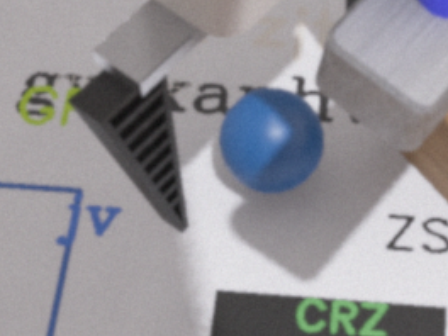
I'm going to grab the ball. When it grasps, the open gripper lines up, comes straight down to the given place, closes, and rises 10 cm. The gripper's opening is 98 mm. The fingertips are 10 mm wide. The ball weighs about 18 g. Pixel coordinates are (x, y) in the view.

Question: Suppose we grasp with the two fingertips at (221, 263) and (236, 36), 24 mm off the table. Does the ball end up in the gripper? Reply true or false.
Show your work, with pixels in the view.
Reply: Way in: clear.
The fingers overlap it by 11 mm from their tips.
They only catch its edge, so the first finger pushes it aside.
Answer: false
